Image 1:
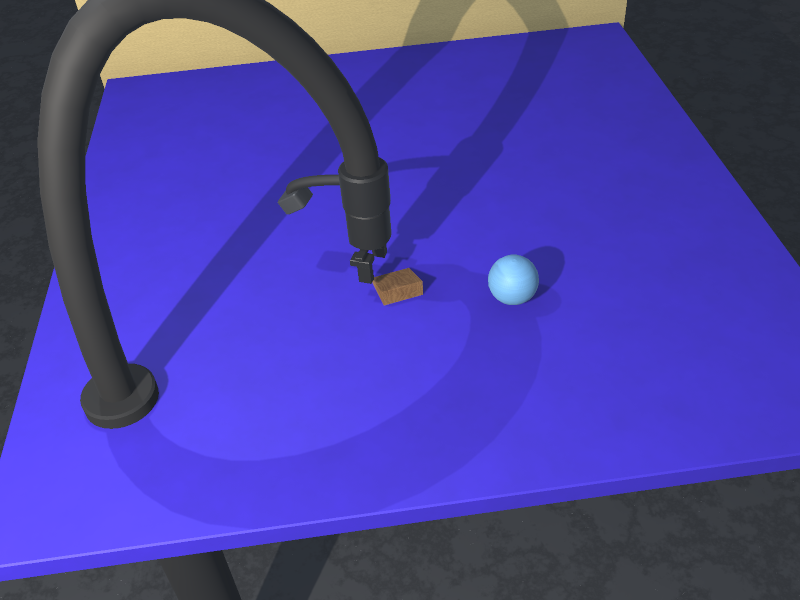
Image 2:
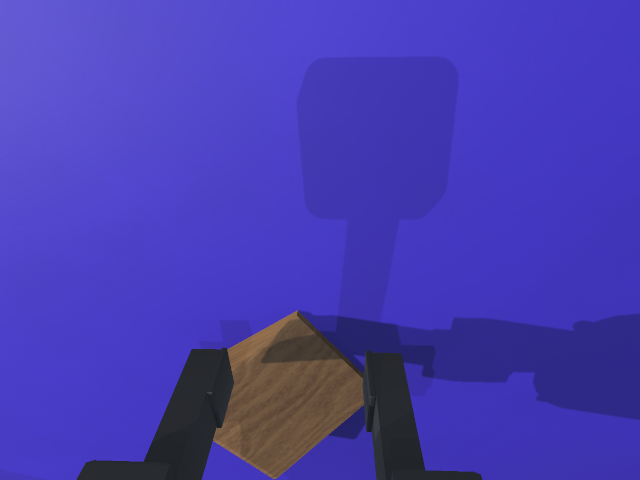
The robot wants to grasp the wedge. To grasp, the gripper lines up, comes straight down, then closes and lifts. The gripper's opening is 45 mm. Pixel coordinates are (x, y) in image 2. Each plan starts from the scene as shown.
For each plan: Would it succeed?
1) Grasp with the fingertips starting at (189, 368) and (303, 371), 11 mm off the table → No.
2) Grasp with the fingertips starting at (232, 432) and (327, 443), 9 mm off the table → No.
